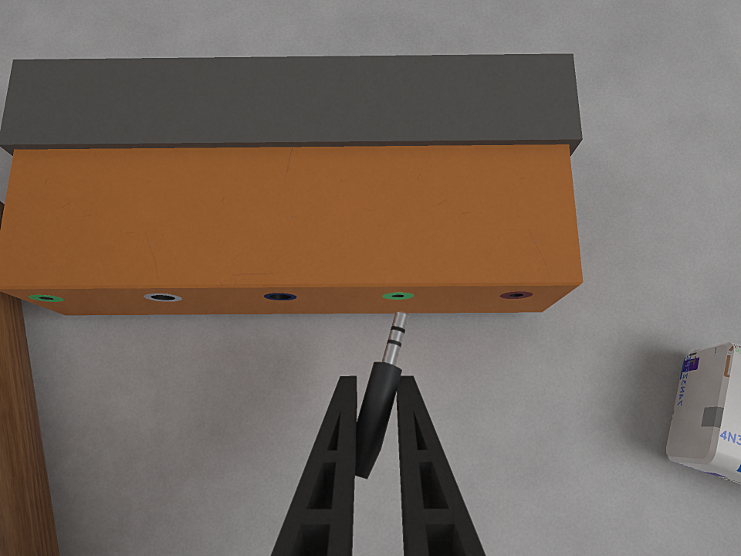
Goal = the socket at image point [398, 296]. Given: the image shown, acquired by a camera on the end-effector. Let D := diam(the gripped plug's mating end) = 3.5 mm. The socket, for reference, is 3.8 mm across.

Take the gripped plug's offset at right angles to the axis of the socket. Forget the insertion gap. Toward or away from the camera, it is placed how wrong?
Too much toward the camera
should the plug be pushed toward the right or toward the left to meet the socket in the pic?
toward the left
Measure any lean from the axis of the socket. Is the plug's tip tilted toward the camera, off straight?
No.
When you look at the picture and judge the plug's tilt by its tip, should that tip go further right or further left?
The tip should go further left.
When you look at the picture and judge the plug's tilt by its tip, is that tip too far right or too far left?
The tip is too far right.
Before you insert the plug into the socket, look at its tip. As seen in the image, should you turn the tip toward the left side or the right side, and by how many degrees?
The left side, 16 degrees
